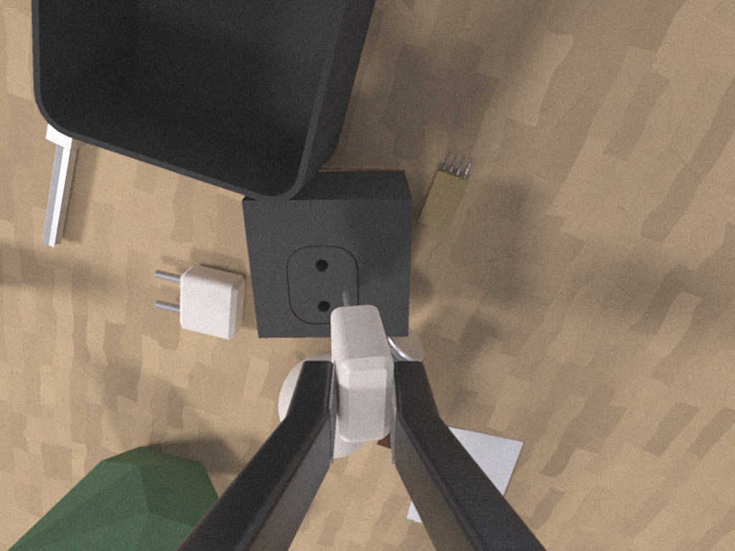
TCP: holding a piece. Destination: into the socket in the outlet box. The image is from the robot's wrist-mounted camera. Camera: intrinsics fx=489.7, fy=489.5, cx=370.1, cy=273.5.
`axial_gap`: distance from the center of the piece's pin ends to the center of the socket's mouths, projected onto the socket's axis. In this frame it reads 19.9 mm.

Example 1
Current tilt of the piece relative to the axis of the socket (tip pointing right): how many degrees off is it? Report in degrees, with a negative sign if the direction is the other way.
-9
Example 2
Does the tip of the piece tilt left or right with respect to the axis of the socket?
left
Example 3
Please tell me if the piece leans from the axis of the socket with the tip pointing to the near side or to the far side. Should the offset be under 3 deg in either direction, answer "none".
near side
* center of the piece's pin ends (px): (348, 314)
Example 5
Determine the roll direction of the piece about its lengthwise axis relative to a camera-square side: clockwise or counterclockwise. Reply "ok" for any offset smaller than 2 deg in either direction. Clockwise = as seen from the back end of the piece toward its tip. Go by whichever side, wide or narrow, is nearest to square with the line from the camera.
clockwise
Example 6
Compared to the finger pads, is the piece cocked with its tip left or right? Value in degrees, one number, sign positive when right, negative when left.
-9
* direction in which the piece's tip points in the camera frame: [-0.16, -0.52, 0.84]
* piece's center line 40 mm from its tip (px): (363, 390)
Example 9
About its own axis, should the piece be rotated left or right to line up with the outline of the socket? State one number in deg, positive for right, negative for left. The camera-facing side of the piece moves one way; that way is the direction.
-1
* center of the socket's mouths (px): (323, 286)
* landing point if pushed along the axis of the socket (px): (349, 290)
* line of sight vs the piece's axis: 37 deg
